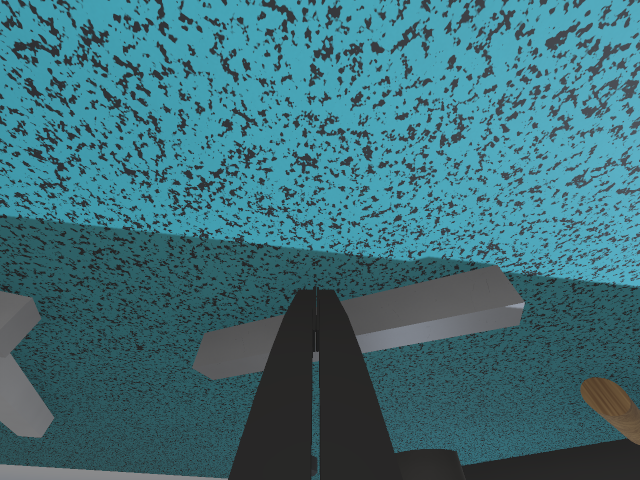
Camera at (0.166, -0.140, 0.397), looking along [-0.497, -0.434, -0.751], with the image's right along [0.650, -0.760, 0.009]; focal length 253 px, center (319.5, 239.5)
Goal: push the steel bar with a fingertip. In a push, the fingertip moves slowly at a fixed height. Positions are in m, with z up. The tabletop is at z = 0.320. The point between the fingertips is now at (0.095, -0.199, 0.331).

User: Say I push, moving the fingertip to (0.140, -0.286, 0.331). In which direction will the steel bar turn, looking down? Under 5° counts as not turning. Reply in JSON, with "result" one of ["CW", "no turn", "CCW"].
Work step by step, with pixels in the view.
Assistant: The push goes from (316, 299) to (508, 323).
In the view, it goes mostly right.
The center of mass is at (337, 329).
The push's line passes above the center of mass.
Pushing right, above the center of mass, turns it clockwise.
Answer: {"result": "CW"}

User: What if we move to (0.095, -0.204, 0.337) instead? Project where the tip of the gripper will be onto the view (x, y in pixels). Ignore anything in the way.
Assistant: (325, 316)

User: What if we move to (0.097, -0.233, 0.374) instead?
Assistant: (392, 431)
